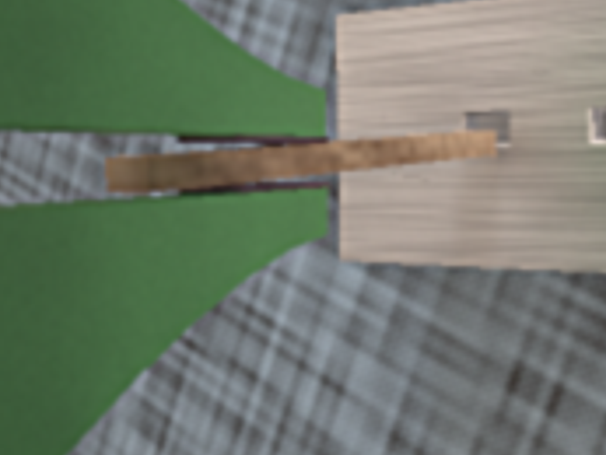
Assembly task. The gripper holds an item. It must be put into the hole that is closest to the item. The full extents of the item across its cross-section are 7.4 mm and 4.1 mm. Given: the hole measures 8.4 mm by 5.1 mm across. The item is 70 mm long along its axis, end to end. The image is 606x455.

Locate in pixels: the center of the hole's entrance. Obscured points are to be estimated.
(485, 128)

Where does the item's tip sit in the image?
(477, 143)

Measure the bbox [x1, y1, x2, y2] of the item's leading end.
[459, 130, 496, 155]

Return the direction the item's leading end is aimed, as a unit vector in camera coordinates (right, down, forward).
[0.57, -0.06, 0.82]

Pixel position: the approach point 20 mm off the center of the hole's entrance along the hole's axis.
(421, 126)

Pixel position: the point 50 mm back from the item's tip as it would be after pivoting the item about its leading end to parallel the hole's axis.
(280, 141)

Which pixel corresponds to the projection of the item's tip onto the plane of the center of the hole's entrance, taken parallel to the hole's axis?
(483, 143)

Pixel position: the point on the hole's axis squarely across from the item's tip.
(479, 128)

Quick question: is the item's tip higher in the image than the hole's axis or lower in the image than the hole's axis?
lower

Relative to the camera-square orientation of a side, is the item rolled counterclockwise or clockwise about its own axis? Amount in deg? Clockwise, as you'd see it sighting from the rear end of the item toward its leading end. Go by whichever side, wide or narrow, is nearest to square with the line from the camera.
clockwise, 3°

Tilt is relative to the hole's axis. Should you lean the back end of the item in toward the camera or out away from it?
toward

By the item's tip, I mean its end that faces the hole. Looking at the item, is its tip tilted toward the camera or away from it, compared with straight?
toward

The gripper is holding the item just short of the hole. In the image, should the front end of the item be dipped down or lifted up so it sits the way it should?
down

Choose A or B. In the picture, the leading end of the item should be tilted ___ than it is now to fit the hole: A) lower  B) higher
A
